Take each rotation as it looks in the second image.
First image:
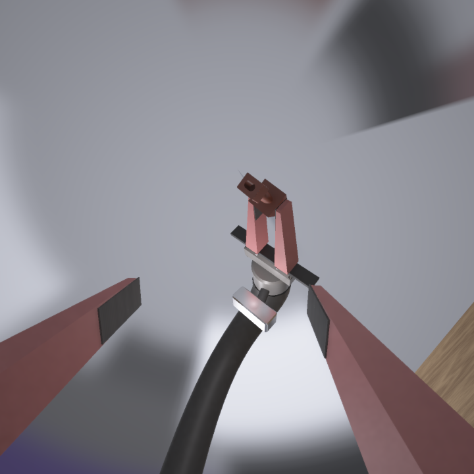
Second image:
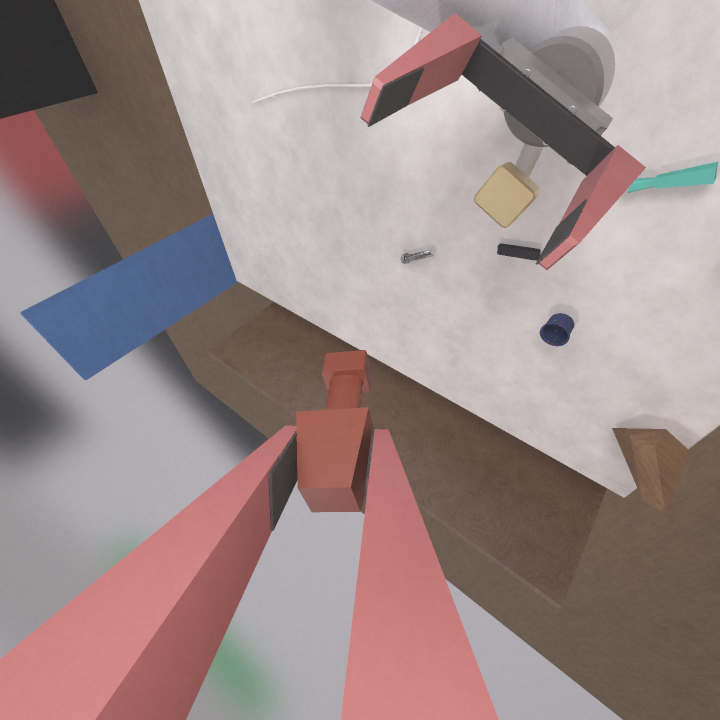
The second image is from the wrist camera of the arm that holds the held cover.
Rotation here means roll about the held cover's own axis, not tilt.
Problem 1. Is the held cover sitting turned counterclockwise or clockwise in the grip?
Counterclockwise
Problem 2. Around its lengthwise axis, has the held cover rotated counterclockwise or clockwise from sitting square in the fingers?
Counterclockwise
